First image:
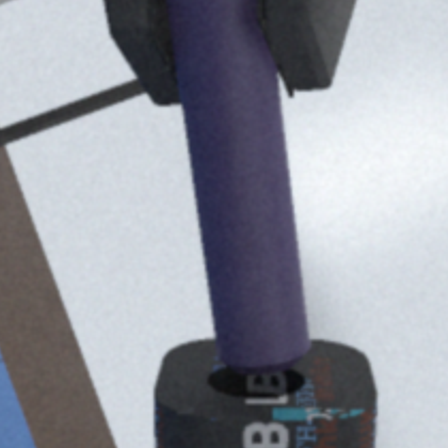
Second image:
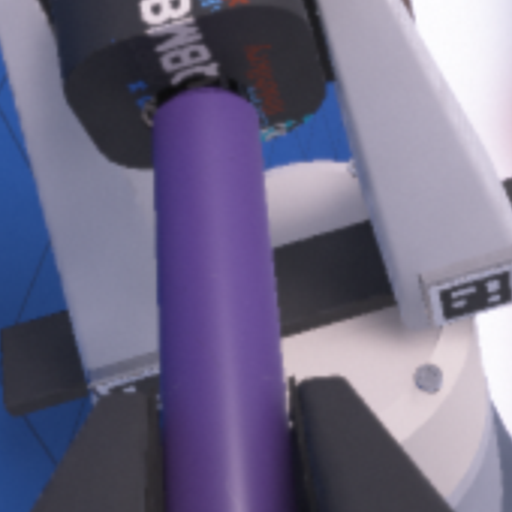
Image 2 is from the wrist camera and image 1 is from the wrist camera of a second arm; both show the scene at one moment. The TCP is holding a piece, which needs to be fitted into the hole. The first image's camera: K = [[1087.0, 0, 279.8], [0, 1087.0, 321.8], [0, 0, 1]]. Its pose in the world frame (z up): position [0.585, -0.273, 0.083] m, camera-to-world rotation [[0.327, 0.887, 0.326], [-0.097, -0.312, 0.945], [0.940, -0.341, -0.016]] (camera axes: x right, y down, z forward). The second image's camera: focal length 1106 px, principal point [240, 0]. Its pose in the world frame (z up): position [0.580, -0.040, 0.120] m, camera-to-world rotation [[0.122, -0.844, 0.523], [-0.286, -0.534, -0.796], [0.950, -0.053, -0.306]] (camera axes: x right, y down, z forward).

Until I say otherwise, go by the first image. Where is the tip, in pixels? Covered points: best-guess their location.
[265, 363]
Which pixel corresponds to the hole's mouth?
[256, 380]
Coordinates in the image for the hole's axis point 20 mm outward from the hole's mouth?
[258, 225]
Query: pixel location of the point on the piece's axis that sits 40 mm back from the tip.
[223, 41]
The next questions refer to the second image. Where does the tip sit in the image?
[204, 108]
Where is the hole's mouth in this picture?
[196, 107]
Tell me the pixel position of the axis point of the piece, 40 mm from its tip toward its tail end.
[229, 487]
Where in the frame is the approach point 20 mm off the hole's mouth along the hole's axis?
[233, 268]
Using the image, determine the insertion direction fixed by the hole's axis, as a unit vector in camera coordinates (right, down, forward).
[-0.22, -0.77, 0.60]
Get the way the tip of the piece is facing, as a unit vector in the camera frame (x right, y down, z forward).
[-0.08, -0.79, 0.61]
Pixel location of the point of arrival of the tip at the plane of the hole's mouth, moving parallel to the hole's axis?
[201, 96]
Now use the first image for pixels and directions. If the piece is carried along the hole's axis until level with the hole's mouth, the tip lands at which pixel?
[265, 374]
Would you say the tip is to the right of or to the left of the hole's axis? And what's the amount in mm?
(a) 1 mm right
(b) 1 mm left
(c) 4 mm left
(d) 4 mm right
a
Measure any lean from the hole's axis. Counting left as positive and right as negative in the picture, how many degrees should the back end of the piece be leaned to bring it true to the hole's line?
-8°
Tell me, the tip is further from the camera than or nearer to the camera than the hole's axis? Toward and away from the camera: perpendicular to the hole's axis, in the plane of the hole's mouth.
further
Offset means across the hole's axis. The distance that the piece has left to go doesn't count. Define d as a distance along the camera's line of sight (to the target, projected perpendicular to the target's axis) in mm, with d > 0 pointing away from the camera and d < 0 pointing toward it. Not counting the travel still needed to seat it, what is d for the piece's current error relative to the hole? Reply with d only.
2
